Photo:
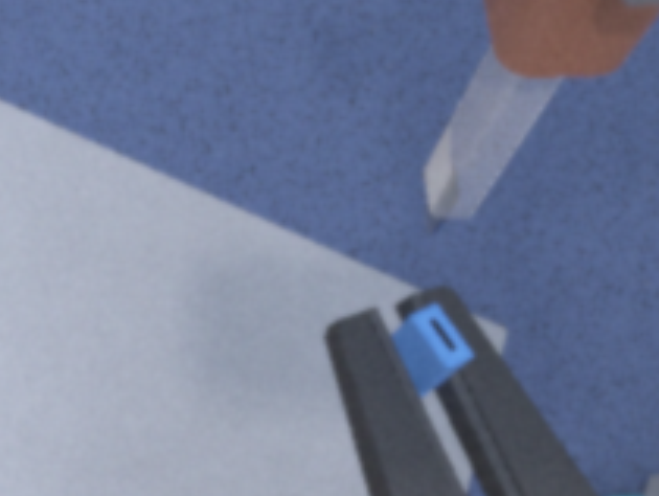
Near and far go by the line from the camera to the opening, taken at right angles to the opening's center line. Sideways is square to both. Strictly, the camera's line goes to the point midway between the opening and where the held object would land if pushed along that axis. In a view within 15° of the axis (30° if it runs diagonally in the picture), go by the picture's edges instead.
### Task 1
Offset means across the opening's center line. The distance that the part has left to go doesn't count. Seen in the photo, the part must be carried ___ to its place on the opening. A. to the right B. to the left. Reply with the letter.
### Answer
A
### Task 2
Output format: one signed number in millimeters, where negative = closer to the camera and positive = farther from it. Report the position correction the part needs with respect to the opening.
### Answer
-11.5
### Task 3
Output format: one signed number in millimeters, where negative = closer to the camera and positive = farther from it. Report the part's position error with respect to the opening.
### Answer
11.5
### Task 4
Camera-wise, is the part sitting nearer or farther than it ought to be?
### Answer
farther
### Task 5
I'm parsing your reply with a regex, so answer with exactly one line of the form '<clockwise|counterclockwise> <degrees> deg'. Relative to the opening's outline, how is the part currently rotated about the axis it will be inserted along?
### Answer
clockwise 28 deg
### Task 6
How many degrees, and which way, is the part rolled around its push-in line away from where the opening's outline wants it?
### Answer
28° clockwise.
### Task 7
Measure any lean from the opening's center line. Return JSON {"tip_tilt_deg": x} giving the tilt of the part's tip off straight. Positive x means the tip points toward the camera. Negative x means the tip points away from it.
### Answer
{"tip_tilt_deg": -11}
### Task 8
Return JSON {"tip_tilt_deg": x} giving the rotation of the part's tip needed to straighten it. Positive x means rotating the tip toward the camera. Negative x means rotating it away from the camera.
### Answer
{"tip_tilt_deg": 11}
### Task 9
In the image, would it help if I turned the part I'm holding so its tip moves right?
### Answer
No
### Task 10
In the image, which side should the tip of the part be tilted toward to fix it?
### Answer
Left
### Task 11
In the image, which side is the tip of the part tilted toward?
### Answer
Right
